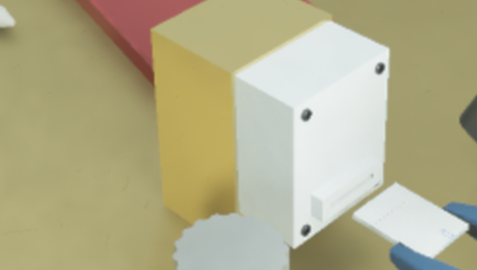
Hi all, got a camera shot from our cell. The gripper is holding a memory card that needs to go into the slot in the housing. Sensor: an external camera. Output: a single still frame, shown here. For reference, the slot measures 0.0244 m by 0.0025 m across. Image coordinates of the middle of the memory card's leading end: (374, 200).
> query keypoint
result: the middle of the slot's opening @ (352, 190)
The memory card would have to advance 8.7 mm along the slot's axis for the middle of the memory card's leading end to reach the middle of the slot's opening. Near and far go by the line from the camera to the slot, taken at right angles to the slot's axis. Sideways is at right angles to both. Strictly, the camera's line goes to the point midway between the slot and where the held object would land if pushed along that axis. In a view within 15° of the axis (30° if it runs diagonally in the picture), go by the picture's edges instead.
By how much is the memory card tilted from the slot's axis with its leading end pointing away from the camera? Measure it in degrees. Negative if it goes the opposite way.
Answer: 0
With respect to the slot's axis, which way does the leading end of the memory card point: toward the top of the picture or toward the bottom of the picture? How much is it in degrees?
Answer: 0°
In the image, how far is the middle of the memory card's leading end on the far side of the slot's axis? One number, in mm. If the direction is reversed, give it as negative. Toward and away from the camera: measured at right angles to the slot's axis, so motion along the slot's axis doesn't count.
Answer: 2
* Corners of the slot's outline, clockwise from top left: (329, 203), (373, 172), (373, 178), (329, 209)
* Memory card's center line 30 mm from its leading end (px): (442, 241)
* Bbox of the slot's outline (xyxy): [329, 172, 373, 209]
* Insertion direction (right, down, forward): [-0.66, -0.33, 0.68]
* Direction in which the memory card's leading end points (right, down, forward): [-0.66, -0.34, 0.67]
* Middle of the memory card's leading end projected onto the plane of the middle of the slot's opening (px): (355, 189)
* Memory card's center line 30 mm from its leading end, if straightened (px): (442, 240)
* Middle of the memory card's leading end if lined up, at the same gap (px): (370, 201)
